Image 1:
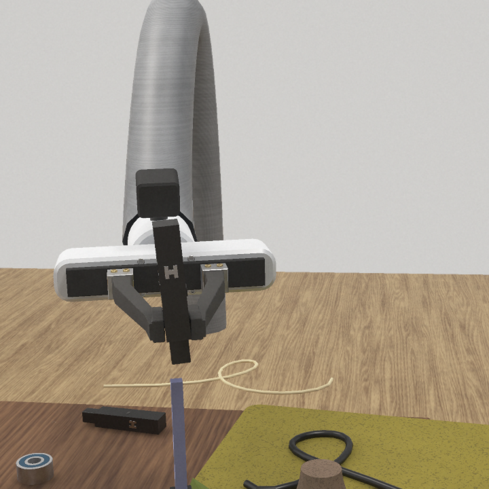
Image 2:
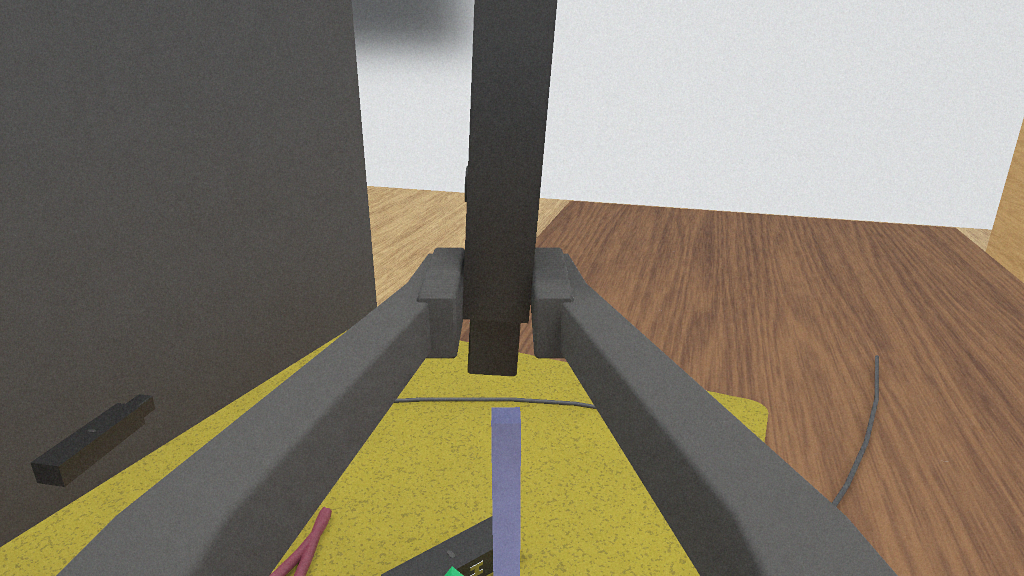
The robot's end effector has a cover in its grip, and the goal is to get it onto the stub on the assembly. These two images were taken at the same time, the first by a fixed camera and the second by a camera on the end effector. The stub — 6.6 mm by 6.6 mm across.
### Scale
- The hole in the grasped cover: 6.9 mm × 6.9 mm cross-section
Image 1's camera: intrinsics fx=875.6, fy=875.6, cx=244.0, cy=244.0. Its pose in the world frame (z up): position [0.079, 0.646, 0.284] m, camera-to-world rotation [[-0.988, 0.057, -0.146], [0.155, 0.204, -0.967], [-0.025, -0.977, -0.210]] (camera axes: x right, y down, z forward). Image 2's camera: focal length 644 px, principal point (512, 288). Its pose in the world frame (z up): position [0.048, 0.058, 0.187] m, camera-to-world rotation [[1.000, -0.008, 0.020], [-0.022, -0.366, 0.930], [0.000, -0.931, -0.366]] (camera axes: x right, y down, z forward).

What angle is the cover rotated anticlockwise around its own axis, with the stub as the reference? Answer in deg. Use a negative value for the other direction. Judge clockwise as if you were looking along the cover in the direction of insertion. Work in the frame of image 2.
-1
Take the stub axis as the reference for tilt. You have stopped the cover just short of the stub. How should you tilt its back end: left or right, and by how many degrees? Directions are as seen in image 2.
Left, 4°
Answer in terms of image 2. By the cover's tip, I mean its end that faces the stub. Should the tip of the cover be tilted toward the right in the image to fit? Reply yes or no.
yes
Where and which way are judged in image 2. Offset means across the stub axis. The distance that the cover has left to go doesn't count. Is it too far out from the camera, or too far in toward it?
Too far out from the camera, 1.8 mm.
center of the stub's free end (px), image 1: (176, 380)
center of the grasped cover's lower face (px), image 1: (180, 360)
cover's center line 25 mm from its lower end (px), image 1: (176, 317)
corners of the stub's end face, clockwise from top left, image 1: (170, 378), (181, 377), (182, 382), (171, 382)
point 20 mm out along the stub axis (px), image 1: (174, 346)
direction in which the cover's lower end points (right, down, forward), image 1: [0.09, 0.97, 0.22]
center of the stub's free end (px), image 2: (505, 415)
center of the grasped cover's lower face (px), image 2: (492, 364)
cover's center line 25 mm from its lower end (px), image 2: (499, 257)
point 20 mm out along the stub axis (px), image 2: (505, 335)
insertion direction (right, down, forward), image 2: [0.00, 0.93, 0.37]
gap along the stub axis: 12.1 mm
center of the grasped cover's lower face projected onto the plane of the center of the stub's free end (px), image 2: (493, 411)
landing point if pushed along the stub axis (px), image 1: (181, 381)
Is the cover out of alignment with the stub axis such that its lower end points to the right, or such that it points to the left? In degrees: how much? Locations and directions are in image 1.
4° right
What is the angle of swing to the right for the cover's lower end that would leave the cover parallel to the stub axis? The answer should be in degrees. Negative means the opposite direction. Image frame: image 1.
-4
